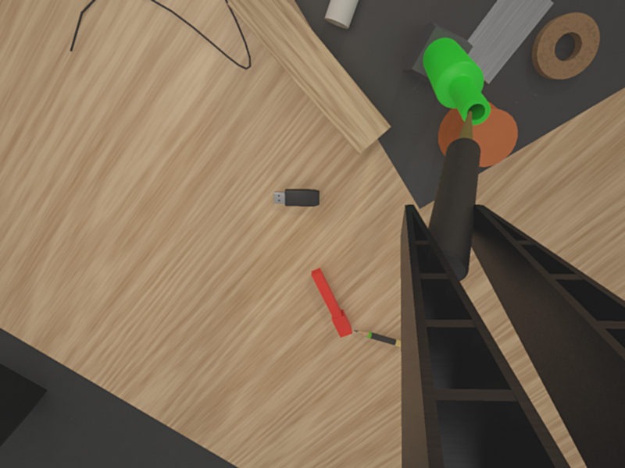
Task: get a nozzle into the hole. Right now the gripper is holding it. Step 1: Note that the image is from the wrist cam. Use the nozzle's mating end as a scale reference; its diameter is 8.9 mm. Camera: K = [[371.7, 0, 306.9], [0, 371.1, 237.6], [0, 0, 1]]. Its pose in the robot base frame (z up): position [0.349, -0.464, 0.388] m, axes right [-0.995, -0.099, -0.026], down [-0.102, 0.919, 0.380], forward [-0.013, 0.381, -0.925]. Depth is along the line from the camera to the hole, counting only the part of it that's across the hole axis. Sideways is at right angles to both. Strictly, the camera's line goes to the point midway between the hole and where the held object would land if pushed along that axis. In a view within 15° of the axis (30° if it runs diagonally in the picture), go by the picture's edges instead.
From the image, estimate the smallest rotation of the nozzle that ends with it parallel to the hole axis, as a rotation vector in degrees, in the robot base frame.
[6, -13, 3]
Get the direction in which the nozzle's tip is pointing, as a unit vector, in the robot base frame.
[-0.31, -0.35, -0.88]
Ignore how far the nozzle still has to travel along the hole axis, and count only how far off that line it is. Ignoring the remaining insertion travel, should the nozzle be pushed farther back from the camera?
Yes.
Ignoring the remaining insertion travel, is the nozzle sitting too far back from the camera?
No.
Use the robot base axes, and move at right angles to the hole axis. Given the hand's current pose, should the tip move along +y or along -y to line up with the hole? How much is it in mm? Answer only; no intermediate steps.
0.2 mm -y
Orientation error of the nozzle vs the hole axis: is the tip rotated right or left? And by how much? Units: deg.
13° right
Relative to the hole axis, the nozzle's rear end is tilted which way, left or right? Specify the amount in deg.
13° left
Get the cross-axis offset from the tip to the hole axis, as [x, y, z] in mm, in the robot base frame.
[-3.6, -0.2, 0.4]
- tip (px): (469, 112)
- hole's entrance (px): (476, 112)
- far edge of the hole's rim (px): (480, 118)
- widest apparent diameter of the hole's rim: 19 px
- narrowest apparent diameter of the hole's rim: 15 px
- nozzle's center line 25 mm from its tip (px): (466, 132)
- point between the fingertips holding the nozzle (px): (440, 220)
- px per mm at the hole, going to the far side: 1.7
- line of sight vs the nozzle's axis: 22°
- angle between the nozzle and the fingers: 22°
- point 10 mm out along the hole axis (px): (480, 118)
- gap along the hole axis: 1.5 mm
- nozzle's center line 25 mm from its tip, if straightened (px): (480, 129)
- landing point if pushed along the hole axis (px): (469, 111)
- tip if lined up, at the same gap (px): (476, 113)
